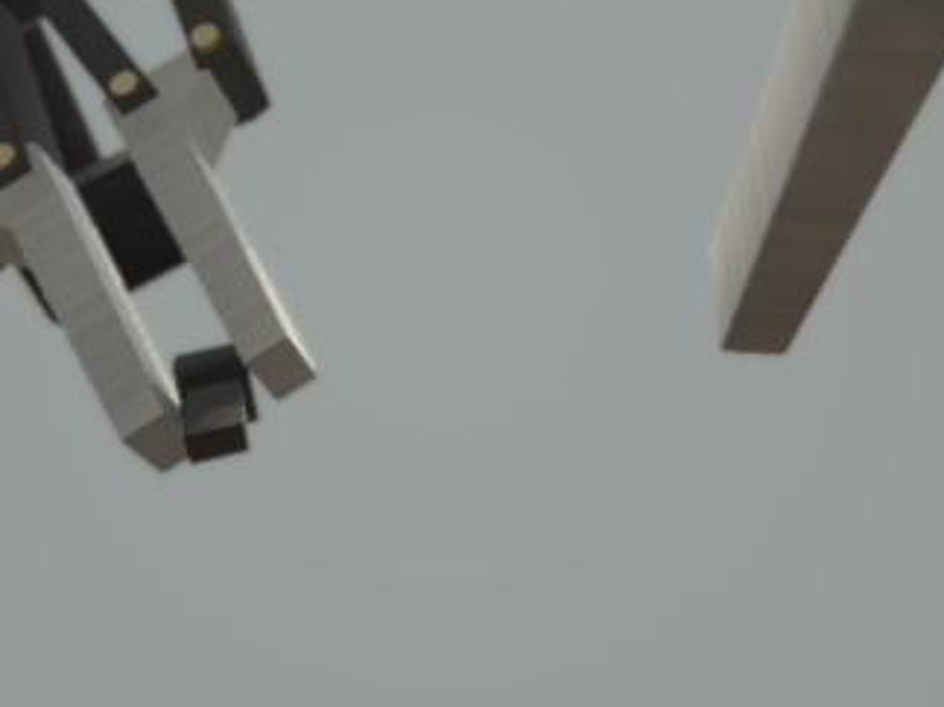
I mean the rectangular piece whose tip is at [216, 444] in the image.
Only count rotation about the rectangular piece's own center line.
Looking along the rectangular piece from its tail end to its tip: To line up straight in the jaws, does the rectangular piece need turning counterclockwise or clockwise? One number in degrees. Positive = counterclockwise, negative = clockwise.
-20

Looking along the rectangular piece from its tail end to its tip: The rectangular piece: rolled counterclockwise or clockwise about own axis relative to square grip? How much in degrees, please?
counterclockwise, 20°
